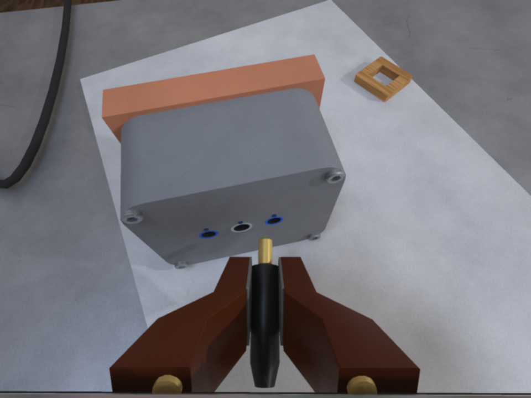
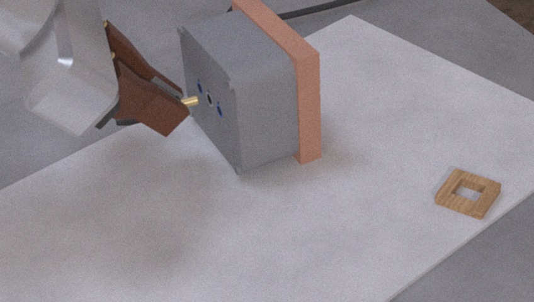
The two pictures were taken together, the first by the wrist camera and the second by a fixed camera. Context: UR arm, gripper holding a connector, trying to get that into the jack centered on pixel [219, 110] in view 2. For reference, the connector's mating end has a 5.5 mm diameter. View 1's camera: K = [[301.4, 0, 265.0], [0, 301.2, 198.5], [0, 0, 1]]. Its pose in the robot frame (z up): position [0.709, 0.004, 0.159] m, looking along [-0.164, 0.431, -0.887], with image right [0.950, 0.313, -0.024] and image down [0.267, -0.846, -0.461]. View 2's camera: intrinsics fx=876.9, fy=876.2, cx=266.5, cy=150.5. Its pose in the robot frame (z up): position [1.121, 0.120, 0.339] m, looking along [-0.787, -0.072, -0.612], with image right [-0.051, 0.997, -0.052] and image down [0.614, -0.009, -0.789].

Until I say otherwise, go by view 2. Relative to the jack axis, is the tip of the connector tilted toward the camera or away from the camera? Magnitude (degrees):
12° toward
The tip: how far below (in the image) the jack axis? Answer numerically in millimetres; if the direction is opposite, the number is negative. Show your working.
Tip at (198, 99), jack at (219, 110)
Gap along the axis ≈ 10.2 mm
Pushed straight in, it lands at (214, 94)
Its miss has a component of 17.3 px up in the image
Scale that way ≈ 1.67 px/mm
Offset = 17.3 / 1.67 = 10.4 mm
So: -10.4
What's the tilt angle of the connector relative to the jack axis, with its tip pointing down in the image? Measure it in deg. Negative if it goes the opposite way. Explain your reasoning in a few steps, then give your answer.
Tip at (198, 99)
50 mm back along its center line: (115, 120)
If it were straight, that would be at (119, 125)
The difference has a component of 6.3 px up in the image
At about 1.73 px/mm, that's 6.3 / 1.73 = 3.6 mm
Its back end leans asin(3.6 / 50) = 4° that way, so its tip points down in the image
So: 4
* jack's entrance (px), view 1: (274, 220)
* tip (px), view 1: (265, 238)
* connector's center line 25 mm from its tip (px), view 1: (265, 305)
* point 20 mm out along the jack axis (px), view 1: (285, 264)
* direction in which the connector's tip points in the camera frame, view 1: [0.00, -0.92, 0.40]
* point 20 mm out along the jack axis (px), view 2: (188, 121)
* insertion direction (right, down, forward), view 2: [0.89, -0.32, 0.34]
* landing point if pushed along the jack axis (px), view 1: (260, 215)
